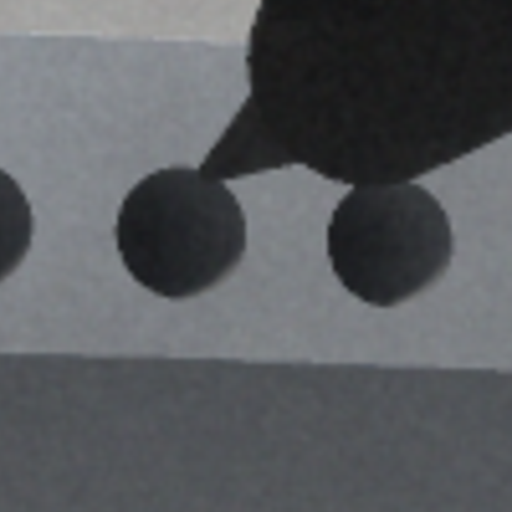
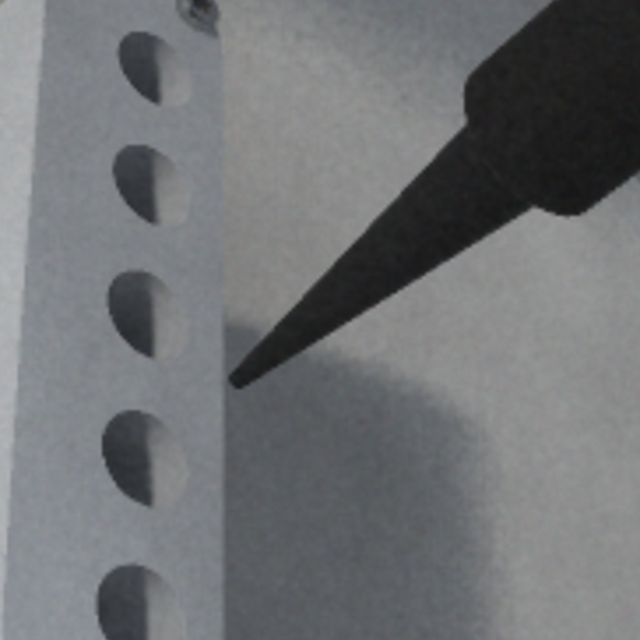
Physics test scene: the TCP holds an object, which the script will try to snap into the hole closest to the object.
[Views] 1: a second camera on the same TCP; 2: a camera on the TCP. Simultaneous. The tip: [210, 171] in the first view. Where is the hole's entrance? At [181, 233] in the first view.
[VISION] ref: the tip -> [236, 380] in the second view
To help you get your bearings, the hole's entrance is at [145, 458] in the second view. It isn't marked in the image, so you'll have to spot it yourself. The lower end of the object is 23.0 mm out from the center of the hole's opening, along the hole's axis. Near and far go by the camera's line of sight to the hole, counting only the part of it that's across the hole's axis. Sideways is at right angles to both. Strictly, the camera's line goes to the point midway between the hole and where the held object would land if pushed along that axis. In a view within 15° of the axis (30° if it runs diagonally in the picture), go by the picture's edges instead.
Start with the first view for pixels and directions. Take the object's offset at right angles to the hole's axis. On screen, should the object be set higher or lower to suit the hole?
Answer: lower

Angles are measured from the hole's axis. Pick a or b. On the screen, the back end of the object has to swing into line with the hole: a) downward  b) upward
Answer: a

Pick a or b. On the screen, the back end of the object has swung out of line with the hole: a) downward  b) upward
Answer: b

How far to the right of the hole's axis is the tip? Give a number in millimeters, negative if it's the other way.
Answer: -2

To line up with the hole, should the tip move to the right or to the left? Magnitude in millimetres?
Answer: Right, 2 mm
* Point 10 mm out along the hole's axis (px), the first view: [202, 228]
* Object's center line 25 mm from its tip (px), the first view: [281, 123]
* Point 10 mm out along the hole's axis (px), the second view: [195, 424]
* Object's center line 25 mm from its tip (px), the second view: [377, 265]
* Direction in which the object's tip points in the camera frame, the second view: [-0.53, 0.41, 0.74]
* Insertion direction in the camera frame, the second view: [-0.60, 0.38, 0.71]
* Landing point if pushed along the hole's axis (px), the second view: [115, 462]
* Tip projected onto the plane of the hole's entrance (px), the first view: [161, 187]

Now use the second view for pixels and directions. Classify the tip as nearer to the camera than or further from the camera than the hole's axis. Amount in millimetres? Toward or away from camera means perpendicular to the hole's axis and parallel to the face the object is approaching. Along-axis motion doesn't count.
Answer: Nearer, 4 mm

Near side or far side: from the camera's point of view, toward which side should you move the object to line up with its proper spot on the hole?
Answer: Far side
